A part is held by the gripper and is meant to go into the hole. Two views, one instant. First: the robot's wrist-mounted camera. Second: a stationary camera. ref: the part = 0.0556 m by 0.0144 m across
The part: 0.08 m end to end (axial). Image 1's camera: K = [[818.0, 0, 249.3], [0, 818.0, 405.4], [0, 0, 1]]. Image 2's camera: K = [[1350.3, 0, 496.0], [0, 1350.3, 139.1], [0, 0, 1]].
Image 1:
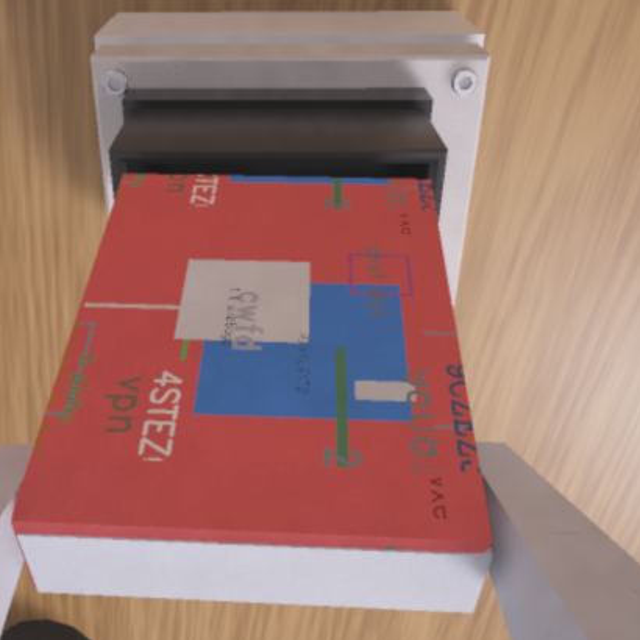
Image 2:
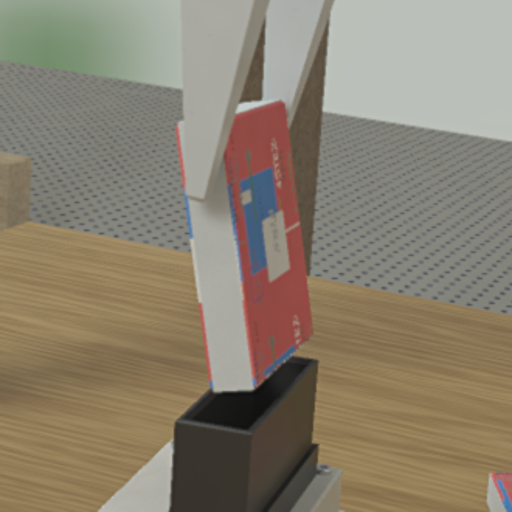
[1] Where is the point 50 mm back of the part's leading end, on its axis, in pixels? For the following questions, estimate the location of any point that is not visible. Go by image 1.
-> (261, 396)
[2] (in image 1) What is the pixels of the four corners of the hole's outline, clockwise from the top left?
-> (125, 165), (430, 165), (420, 252), (133, 252)
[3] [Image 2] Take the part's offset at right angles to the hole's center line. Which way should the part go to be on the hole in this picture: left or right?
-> left
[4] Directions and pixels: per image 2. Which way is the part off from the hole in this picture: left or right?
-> right
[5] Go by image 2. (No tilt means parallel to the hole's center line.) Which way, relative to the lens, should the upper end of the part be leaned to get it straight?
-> Toward the lens
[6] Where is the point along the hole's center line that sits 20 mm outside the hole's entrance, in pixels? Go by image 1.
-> (277, 250)
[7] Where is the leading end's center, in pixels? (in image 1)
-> (275, 207)
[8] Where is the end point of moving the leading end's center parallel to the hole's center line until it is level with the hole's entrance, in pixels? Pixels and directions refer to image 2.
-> (263, 389)
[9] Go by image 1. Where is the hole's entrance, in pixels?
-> (276, 210)
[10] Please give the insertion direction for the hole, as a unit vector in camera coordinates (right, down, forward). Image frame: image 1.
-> [0.02, -0.55, 0.83]
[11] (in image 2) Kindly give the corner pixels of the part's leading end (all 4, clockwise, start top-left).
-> (214, 391), (275, 340), (310, 337), (254, 389)
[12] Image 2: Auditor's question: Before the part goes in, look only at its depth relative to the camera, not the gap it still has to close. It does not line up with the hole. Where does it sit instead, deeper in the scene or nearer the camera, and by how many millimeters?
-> Nearer the camera, 0.9 mm
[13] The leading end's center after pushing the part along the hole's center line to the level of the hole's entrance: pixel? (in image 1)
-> (275, 191)
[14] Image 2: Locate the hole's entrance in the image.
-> (251, 387)
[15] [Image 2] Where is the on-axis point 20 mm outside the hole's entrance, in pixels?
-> (255, 327)
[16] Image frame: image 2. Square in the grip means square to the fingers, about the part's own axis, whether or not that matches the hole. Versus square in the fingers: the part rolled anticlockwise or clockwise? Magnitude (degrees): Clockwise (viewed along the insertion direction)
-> Anticlockwise, 0.6°
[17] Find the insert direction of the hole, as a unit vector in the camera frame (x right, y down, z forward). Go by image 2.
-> [-0.10, 0.98, 0.19]
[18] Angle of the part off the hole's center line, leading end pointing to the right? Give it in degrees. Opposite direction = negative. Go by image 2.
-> 11.0
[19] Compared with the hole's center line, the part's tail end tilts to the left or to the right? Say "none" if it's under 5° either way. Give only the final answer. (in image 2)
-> Left
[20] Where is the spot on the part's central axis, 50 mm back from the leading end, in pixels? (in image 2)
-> (245, 206)
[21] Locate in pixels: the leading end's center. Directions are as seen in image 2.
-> (265, 362)
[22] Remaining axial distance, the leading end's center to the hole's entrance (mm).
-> 8.7 mm
